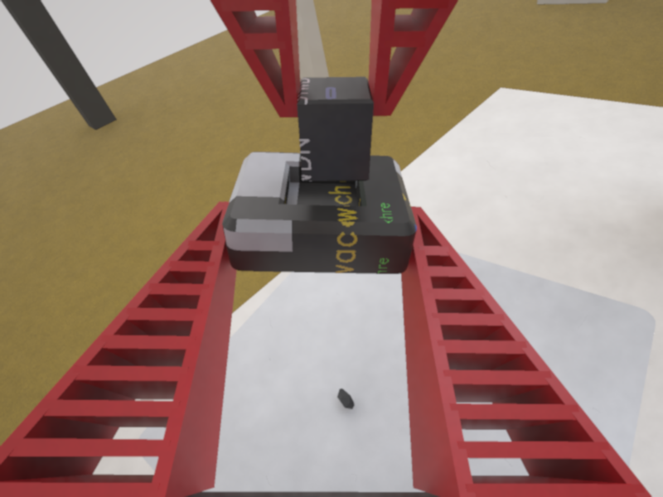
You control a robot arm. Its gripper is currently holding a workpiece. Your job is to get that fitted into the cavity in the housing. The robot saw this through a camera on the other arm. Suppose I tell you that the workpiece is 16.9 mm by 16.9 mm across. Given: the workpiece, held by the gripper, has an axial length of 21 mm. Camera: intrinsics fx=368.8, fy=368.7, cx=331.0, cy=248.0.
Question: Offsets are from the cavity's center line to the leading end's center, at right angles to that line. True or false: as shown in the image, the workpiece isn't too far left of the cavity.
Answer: True
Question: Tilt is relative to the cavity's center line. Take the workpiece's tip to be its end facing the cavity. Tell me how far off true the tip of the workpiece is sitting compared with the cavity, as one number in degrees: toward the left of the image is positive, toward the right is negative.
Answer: -3°
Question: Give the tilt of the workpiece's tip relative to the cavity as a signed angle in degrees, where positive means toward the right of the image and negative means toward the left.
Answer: +3°
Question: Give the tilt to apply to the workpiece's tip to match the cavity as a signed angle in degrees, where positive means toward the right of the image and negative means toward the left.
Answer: -3°
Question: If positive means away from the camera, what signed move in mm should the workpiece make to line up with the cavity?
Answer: +1.8 mm
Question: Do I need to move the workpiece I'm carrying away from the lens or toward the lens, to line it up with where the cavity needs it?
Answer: I need to move it away from the lens.
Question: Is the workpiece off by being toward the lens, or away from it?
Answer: Toward the lens, 1.8 mm.
